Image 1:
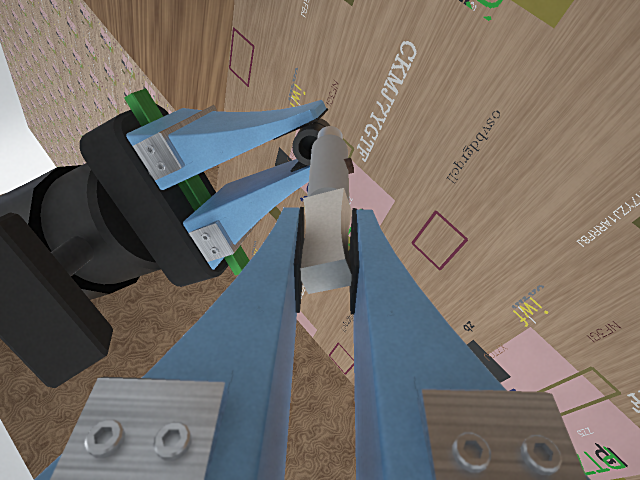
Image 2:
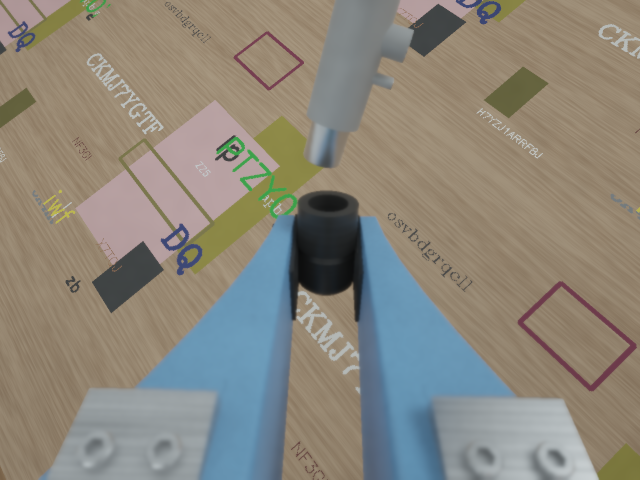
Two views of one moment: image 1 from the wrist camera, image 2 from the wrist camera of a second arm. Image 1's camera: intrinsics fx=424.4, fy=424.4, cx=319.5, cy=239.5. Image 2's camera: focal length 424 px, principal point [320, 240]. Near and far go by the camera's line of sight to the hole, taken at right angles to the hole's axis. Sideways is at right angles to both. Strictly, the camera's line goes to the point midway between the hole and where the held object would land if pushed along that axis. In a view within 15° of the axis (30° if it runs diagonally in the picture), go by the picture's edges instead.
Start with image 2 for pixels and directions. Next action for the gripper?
Tilt the gripped workpiece's back end 14 degrees to the left and 3 degrees further from the camera, pivoting on its tip. Shift the gripped workpiece 2.1 mm to the right and 10.3 mm nearer to the camera. Then slide it straight in.
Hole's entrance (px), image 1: [310, 147]
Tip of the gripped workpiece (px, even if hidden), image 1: [330, 137]
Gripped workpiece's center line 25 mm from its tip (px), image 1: [329, 172]
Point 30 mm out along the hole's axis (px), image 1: [300, 171]
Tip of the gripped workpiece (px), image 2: [321, 159]
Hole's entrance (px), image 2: [328, 202]
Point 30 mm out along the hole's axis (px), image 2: [333, 71]
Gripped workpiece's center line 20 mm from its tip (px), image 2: [344, 81]
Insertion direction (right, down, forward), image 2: [-0.02, 0.86, 0.51]
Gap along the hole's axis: 7.2 mm
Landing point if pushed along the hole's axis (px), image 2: [320, 185]
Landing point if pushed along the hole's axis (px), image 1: [331, 132]
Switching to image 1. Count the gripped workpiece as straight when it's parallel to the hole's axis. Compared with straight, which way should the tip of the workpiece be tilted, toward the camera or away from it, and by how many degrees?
Away from the camera, 12°
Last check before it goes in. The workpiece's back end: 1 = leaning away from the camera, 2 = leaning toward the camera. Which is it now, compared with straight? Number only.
1
